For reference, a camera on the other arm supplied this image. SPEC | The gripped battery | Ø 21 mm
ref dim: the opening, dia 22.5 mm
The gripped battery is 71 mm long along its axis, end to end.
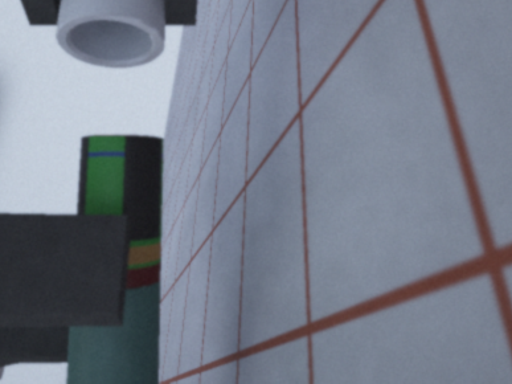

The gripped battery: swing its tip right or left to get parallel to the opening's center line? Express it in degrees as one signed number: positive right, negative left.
2
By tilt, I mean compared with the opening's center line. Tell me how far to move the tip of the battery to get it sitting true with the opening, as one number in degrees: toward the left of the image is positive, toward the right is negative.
-2°
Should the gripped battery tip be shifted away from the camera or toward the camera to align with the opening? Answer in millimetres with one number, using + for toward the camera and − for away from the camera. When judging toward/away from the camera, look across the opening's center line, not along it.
3
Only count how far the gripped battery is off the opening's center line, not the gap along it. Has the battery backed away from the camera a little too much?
Yes
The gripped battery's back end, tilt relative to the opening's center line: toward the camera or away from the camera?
Away
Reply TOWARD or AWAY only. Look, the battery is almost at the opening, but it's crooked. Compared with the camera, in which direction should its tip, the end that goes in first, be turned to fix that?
AWAY
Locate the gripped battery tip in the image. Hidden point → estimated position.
(122, 137)
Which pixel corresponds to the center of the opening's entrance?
(111, 44)
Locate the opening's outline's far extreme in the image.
(110, 62)
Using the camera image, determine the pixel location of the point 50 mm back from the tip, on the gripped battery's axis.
(114, 353)
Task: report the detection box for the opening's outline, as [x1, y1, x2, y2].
[69, 22, 151, 63]
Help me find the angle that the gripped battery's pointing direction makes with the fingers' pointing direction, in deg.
89°
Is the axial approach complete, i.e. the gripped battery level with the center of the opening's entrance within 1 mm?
No
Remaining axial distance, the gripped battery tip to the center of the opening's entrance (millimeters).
25 mm
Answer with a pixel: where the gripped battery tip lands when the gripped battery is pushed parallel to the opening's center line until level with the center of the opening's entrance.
(129, 51)
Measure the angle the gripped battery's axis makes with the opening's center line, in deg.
15°
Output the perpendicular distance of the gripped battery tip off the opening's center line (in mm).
6 mm
